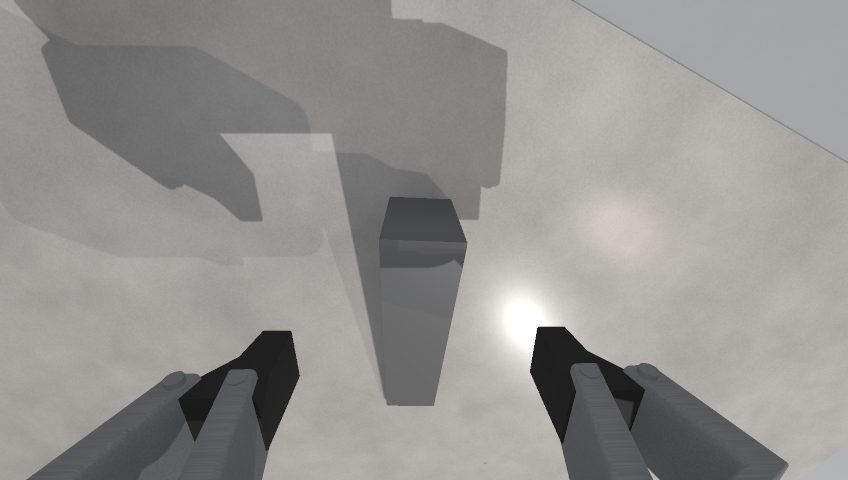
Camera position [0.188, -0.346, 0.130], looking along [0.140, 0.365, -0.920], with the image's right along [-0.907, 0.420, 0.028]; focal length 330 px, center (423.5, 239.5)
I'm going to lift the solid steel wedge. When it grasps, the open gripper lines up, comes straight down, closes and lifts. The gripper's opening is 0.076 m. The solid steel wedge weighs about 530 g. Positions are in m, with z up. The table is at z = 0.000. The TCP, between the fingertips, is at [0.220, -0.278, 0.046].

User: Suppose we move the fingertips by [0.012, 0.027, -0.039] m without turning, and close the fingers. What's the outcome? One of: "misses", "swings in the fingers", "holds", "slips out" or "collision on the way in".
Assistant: holds

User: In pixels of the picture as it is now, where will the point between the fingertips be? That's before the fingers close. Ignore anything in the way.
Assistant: [418, 344]
